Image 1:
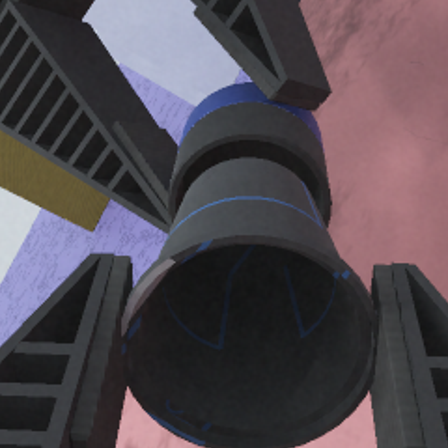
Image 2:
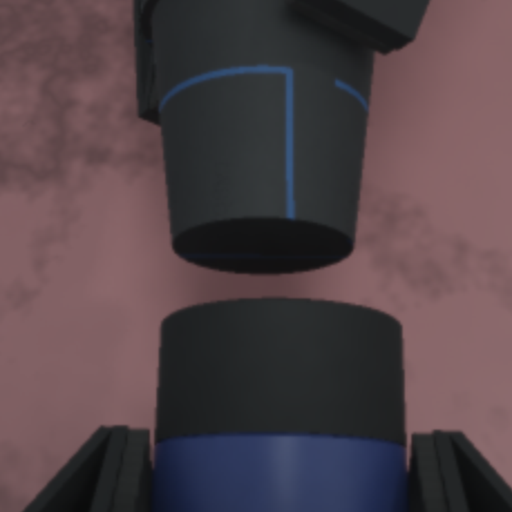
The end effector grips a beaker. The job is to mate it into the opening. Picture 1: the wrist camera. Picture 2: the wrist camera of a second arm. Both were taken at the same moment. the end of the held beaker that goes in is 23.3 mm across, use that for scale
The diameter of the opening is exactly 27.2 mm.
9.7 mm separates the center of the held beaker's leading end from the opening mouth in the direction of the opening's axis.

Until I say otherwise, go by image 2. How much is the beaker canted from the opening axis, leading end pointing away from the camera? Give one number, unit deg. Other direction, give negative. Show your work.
Leading end at (262, 248)
30 mm back along its center line: (264, 44)
If it were straight, that would be at (266, 41)
The difference has a component of 2.5 px away from the camera
At about 3.51 px/mm, that's 2.5 / 3.51 = 0.7 mm
Its rear end leans asin(0.7 / 30) = 1° that way, so its leading end points towards the camera
Answer: -1
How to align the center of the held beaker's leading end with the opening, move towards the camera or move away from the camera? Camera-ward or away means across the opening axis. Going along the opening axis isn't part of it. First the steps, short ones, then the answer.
Image 2: leading end at (262, 248), opening at (281, 326)
Image 1: leading end at (248, 219), opening at (249, 207)
Let g be the gap along the axis, d the offset away from image 2's camera, and s the offset to the right in image 2
s ≈ -2.5 mm
In image 2 it looks 9.8 mm out along the axis: 0.98 g - 0.22 d = 9.8
In image 1 it looks -0.1 mm across the axis (right is positive): 0.84 d - 0.54 s = -0.1
Solving: g = 9.6 mm, d = -1.7 mm
Answer: Away
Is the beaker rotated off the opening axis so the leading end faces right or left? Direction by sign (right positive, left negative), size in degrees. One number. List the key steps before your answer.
Leading end at (262, 248)
30 mm back along its center line: (264, 44)
If it were straight, that would be at (266, 41)
The difference has a component of 2.2 px left
At about 7.21 px/mm, that's 2.2 / 7.21 = 0.3 mm
Its rear end leans asin(0.3 / 30) = 1° that way, so its leading end points right
Answer: 1
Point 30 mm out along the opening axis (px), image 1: (245, 305)
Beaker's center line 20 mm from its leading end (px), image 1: (248, 287)
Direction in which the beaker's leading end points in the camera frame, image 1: [0.00, -0.33, 0.94]
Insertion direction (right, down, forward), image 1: [0.03, -0.33, 0.94]
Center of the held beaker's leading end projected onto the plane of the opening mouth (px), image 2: (261, 322)
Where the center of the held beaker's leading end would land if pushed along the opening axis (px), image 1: (249, 193)
